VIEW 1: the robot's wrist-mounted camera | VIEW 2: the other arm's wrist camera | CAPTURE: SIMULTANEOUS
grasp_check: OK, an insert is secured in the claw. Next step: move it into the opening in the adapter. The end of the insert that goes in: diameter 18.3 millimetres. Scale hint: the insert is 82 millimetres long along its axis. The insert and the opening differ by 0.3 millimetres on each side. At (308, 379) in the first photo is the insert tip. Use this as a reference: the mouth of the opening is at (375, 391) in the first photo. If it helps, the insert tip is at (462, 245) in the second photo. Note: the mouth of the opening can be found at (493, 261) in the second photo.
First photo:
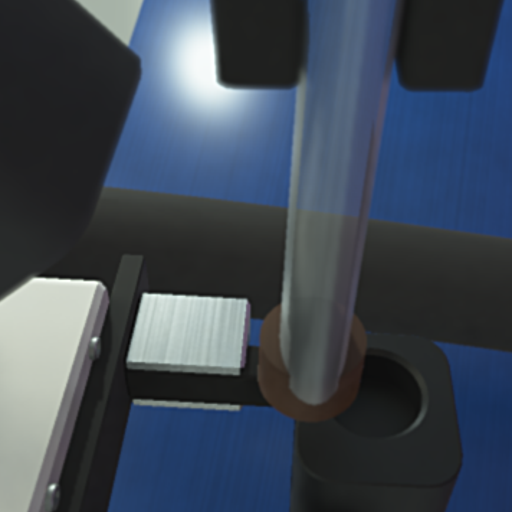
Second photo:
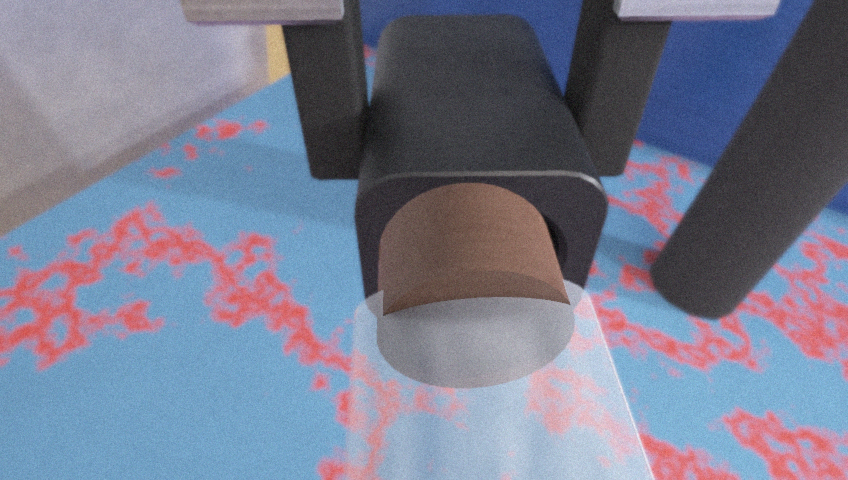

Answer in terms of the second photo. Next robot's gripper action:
Move the insert 4 mm right and 14 mm away from the camera. Then push it straight in.
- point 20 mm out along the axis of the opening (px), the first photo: (387, 326)
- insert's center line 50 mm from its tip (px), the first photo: (333, 157)
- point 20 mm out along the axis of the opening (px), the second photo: (512, 384)
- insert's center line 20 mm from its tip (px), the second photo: (486, 418)
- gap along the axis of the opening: 11 mm
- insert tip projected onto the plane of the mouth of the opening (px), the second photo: (457, 185)
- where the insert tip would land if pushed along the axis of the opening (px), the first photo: (305, 413)

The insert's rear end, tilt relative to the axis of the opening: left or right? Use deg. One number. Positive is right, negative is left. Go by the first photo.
1.0
